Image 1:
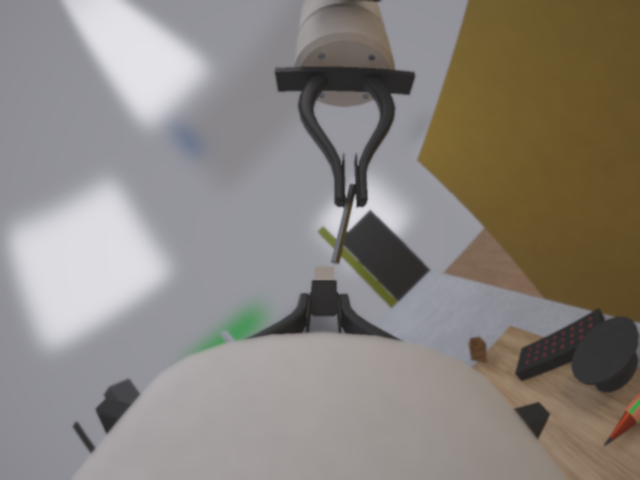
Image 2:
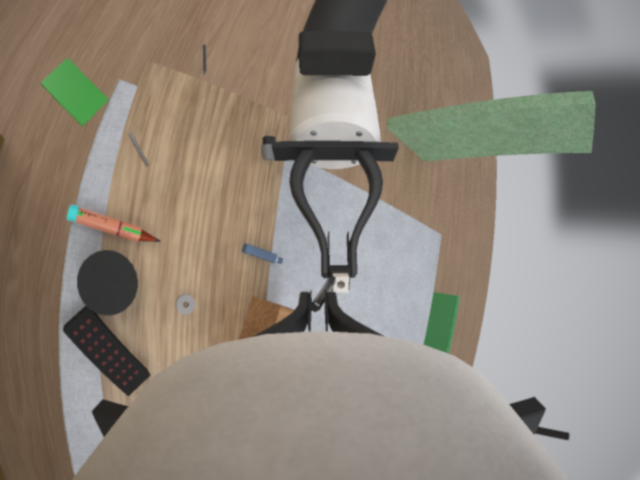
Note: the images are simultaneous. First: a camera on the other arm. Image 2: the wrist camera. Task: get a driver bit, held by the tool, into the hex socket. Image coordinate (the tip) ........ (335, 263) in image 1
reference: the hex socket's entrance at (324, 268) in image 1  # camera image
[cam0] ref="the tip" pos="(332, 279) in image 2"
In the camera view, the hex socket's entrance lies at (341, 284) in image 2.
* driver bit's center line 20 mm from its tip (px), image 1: (343, 227)
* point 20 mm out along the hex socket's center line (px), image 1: (324, 232)
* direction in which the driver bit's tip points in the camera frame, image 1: [-0.24, 0.92, -0.31]
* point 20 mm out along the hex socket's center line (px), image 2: (343, 295)
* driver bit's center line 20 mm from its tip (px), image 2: (325, 289)
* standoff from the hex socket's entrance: 0.2 cm
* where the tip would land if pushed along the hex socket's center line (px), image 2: (332, 278)
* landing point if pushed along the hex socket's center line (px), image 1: (335, 266)

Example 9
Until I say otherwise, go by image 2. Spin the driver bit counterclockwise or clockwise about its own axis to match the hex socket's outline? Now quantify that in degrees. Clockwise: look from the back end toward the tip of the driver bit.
Can't tell exactly from this view: probably between 24° clockwise and 7° counterclockwise. I'd look again from closer, or from another side.

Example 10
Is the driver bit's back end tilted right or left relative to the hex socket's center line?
left

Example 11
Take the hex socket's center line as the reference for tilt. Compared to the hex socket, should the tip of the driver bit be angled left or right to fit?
Left.

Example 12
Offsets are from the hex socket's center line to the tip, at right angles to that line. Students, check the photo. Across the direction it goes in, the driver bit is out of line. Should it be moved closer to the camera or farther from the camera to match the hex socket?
Farther

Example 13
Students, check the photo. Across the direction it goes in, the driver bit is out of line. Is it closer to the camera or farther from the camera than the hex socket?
Closer

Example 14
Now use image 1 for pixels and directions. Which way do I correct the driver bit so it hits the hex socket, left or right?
left

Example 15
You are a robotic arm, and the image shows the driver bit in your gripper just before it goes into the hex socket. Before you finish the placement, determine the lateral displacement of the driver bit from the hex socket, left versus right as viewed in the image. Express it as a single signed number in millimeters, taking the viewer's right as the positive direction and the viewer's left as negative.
+5 mm
